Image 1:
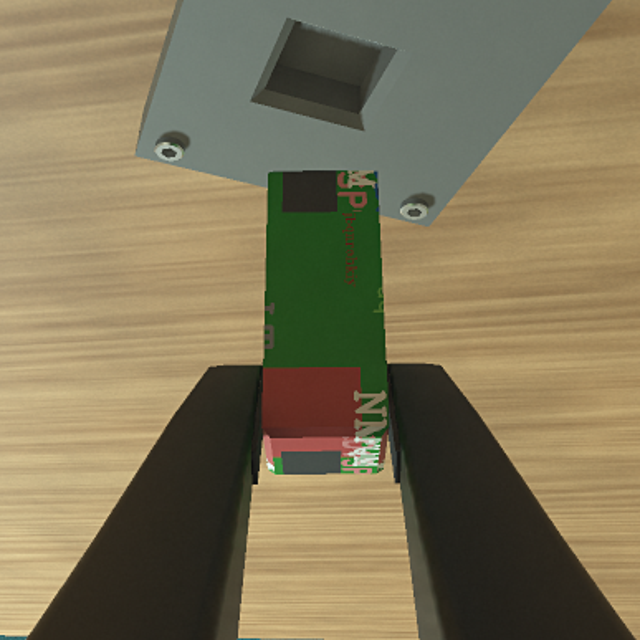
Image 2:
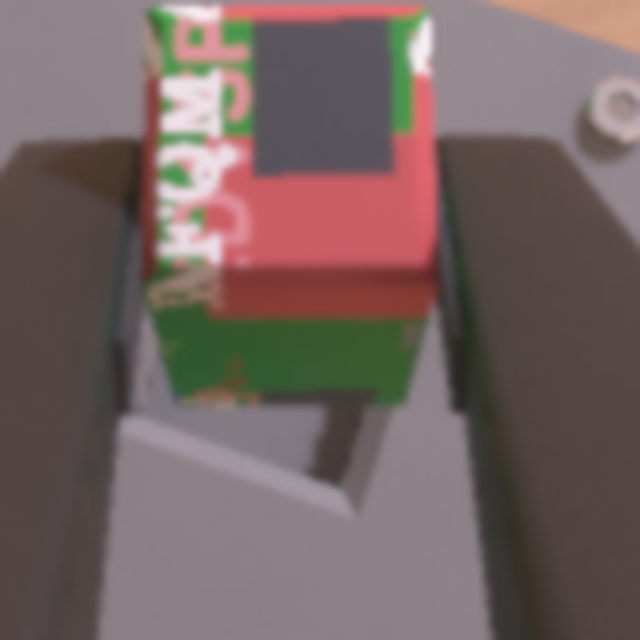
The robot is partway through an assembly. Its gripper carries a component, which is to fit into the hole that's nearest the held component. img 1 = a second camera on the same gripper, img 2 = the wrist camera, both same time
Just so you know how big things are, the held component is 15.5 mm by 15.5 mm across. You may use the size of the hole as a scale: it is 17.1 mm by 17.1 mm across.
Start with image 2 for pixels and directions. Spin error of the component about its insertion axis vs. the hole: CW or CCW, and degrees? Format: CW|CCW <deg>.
CCW 20
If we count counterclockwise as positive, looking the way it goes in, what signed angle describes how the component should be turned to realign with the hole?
-20°
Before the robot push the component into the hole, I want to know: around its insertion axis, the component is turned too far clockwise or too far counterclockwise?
Too far counterclockwise
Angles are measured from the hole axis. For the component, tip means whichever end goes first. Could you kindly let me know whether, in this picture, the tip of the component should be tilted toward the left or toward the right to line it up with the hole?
The tip should be tilted toward the left.
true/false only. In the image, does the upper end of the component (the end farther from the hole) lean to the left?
true
